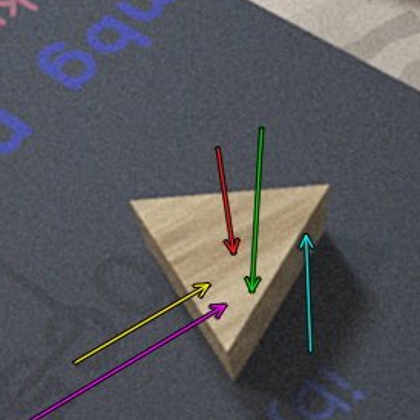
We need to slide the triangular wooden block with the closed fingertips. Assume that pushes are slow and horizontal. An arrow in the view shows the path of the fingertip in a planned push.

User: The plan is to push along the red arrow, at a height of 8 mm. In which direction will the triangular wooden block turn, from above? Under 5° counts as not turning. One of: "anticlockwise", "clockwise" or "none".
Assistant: none
